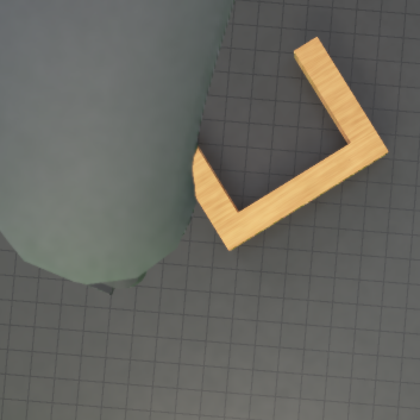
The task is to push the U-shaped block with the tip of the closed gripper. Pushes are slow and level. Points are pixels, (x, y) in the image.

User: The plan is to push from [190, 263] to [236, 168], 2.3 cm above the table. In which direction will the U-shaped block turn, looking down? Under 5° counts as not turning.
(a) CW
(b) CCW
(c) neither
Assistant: a
